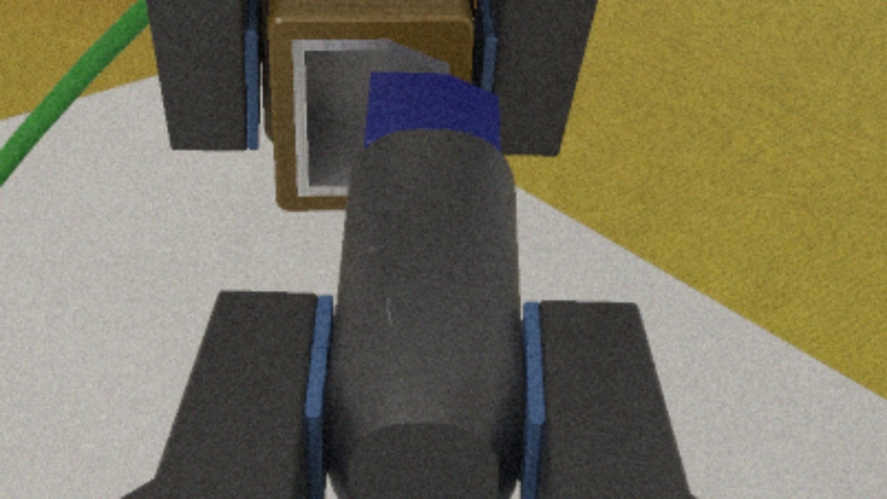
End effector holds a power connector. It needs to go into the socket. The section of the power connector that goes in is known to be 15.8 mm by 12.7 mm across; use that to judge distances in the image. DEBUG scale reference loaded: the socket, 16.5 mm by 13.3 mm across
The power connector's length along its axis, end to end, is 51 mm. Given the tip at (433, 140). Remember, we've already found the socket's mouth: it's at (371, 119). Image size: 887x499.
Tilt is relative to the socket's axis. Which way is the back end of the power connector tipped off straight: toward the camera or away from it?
The back end is tipped toward the camera.
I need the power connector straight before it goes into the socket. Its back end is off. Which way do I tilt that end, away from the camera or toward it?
Away from the camera.
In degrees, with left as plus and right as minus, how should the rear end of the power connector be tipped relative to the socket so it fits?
-4°
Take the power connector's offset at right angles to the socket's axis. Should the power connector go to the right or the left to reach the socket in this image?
The left
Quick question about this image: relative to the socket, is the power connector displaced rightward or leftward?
It's displaced rightward.
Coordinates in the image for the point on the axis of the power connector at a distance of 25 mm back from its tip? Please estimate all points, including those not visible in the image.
(428, 289)
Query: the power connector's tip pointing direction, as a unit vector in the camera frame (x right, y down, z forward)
[0.01, -0.63, 0.78]
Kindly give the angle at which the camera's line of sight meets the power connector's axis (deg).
32
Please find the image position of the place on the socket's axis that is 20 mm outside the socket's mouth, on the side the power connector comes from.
(378, 235)
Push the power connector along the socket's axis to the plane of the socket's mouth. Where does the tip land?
(430, 117)
